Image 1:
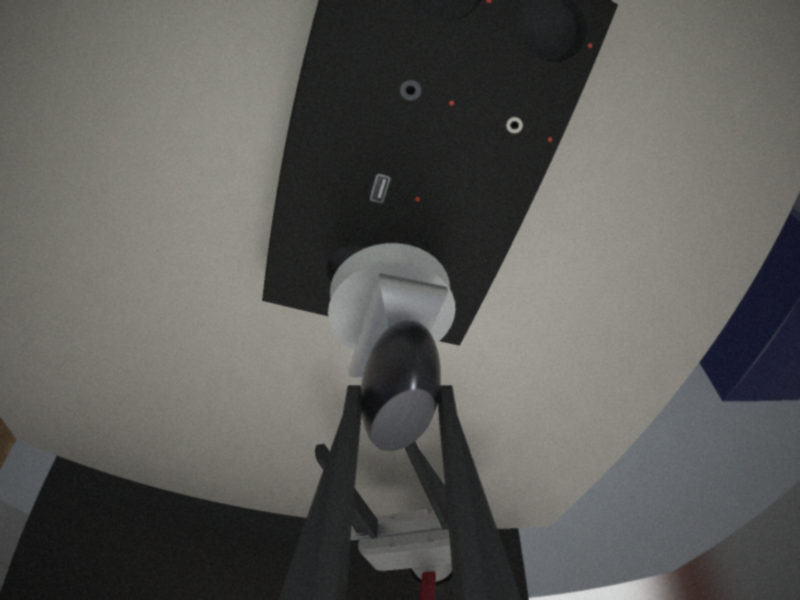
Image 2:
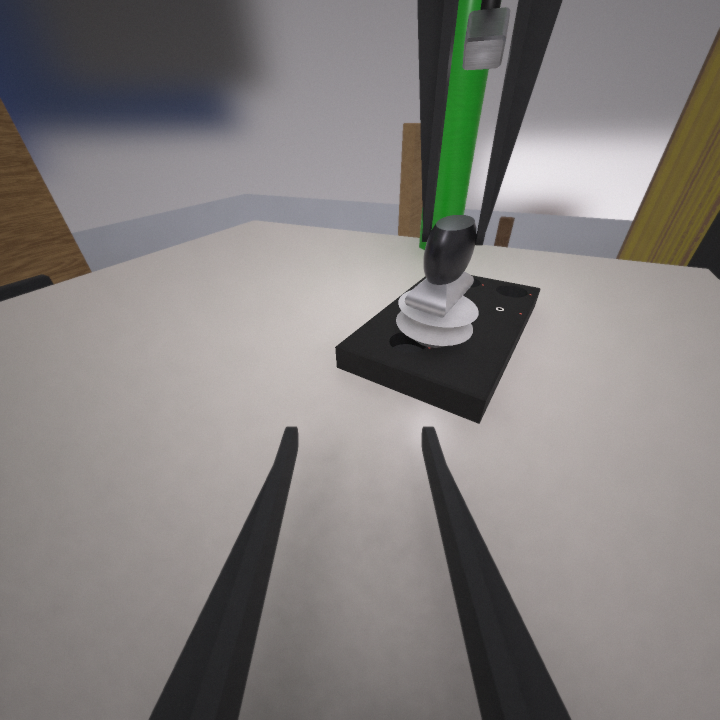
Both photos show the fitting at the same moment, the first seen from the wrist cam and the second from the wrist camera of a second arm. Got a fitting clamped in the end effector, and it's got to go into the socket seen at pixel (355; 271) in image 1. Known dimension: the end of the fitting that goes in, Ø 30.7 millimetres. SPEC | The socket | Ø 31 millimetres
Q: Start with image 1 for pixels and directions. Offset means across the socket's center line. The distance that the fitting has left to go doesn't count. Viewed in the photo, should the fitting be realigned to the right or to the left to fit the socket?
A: Left

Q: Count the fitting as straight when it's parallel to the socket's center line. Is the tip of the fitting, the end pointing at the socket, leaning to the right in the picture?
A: No

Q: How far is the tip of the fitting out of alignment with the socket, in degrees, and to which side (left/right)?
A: 4 degrees, left

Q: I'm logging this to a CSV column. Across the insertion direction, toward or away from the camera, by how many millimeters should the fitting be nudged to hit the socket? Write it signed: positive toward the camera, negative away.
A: -2.2

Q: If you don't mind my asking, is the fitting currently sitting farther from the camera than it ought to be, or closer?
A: closer

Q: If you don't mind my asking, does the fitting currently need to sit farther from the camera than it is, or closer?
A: farther
